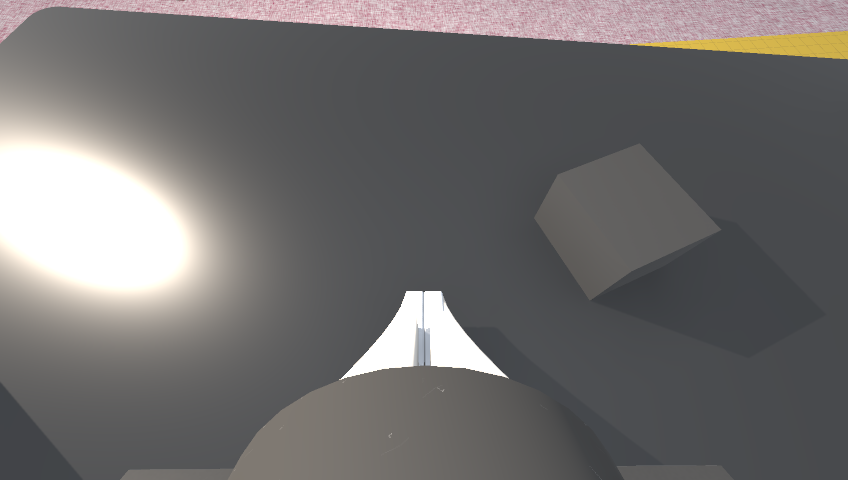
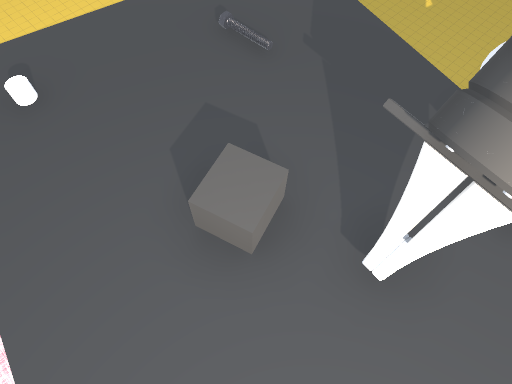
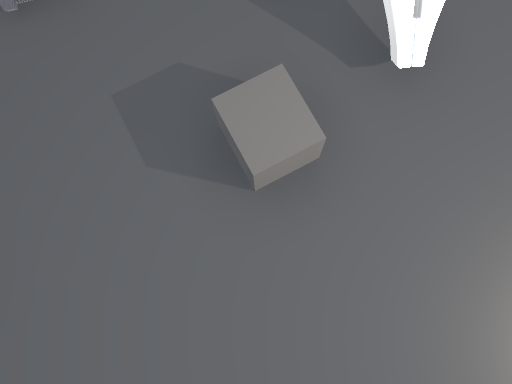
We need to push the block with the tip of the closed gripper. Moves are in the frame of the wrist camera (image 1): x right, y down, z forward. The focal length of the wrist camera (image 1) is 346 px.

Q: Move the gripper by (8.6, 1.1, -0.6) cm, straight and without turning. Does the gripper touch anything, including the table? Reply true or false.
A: false

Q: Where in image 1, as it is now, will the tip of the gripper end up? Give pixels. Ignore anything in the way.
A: (639, 339)

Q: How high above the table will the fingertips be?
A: 1.1 cm
